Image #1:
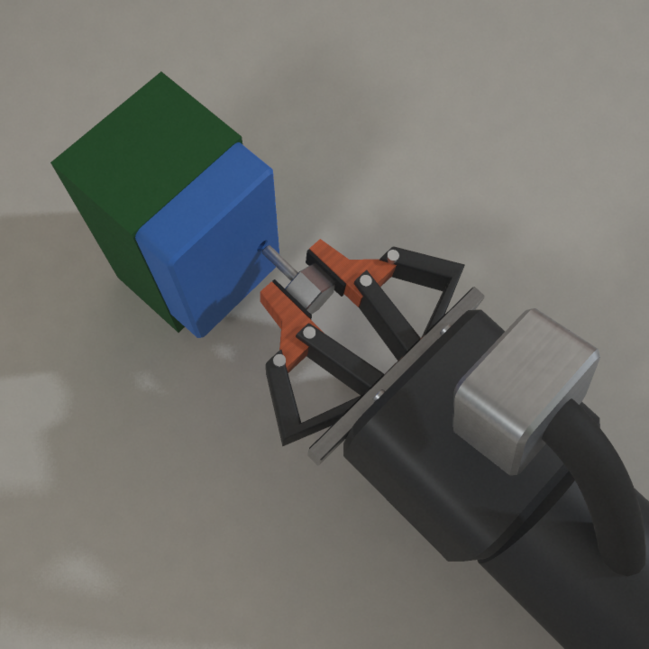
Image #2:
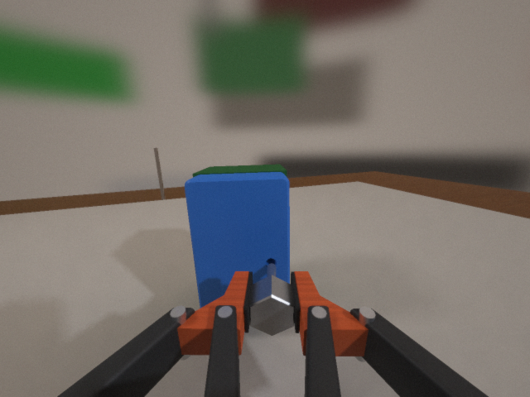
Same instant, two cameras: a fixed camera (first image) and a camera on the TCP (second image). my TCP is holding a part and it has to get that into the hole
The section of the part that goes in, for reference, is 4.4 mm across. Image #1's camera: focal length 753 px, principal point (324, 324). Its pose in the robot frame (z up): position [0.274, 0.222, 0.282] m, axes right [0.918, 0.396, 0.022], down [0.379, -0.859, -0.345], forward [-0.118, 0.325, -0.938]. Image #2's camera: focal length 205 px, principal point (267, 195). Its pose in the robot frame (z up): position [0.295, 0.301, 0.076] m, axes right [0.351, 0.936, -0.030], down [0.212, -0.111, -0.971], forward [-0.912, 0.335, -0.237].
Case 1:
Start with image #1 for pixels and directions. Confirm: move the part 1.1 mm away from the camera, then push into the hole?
Not yet. That move goes the wrong way. Tilt the part's rear end 3 deg up in the image, pivoting on its leading end. Shift the part 1.1 mm towards the camera. Then slide it straight in.
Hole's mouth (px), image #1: (262, 246)
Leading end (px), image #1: (265, 248)
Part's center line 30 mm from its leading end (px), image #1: (319, 301)
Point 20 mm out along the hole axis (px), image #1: (299, 278)
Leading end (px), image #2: (271, 266)
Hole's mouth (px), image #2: (270, 263)
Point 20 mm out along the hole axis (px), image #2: (272, 289)
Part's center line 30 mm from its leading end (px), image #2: (271, 316)
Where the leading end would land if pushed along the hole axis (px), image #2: (271, 265)
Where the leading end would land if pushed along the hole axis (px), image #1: (262, 246)
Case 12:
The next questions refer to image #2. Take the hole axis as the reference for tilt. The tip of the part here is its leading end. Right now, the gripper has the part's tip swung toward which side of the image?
Right
